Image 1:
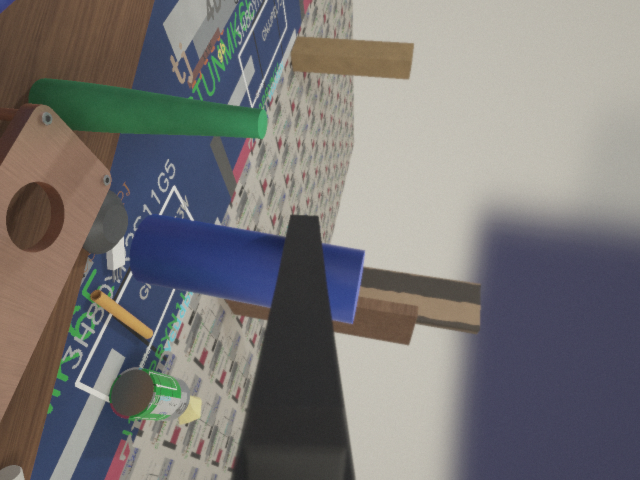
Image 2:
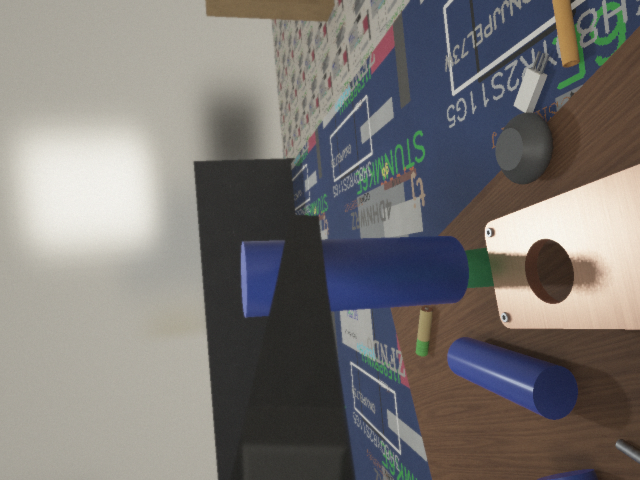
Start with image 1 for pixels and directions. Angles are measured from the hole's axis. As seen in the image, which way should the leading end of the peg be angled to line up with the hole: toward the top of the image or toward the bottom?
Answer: bottom
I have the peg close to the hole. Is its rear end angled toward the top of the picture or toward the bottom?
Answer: Bottom
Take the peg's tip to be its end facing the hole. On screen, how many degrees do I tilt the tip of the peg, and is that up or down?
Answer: 2°, down
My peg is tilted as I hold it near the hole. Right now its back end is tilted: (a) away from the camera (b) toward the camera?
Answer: a
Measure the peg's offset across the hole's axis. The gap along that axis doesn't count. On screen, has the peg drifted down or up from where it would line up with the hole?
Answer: Down
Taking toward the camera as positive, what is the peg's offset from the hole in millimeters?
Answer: -3.1 mm
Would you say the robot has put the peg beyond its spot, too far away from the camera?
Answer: Yes
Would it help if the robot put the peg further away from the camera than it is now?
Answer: No
